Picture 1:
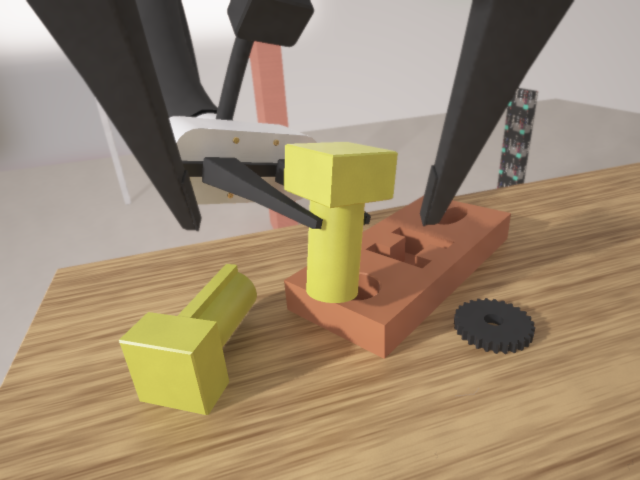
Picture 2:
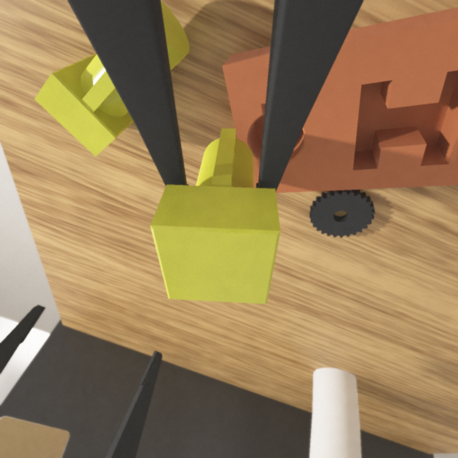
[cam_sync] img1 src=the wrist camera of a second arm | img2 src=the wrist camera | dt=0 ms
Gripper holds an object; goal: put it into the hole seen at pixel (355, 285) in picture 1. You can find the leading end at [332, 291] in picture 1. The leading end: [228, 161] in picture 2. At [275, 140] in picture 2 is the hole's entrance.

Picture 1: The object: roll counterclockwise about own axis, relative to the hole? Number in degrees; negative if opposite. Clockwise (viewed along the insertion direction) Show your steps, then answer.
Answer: Across its leading end, its midline runs from [311, 296] to [351, 285]
Matched to the hole, that would run from [314, 299] to [347, 283]
So it's rolled about 13° clockwise
So: -13
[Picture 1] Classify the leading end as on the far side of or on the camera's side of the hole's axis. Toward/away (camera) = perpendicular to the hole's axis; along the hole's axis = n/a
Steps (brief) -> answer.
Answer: Picture 1: leading end at [332, 291], hole at [355, 285]
Picture 2: leading end at [228, 161], hole at [275, 140]
Let g be the gap along the axis, d the offset away from picture 1's camera, and s the offset to the right in picture 1
s ≈ -15.5 mm
In picture 1 it looks -3.1 mm out along the axis: 0.84 g + 0.54 d + 0.02 s = -3.1
In picture 2 it looks 17.4 mm out along the axis: 0.45 g - 0.75 d + 0.49 s = 17.4
Solving: g = 13.1 mm, d = -25.5 mm
So: camera's side
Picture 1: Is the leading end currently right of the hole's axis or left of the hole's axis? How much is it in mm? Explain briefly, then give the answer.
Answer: Leading end at [332, 291], hole at [355, 285]
Gap along the axis ≈ 13.1 mm
Pushed straight in, it lands at [333, 307]
Its miss has a component of 23.1 px left
Scale that way ≈ 1.49 px/mm
Offset = 23.1 / 1.49 = 15.5 mm
So: left, 15.5 mm
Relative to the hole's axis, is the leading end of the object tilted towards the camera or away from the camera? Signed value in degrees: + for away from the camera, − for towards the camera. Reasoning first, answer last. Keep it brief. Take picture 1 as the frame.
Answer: If it were straight, the object would be seen about 56° from end-on
It's seen about 64° from end-on
Its back end leans 64 - 56 = 8° away from the camera, so its leading end points towards the camera
So: -8
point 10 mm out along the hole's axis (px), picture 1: [354, 273]
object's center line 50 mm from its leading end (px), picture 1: [336, 214]
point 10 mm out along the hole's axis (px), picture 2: [274, 148]
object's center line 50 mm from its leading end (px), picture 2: [223, 209]
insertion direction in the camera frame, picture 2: [0.22, -0.69, 0.69]
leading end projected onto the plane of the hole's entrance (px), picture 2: [232, 151]
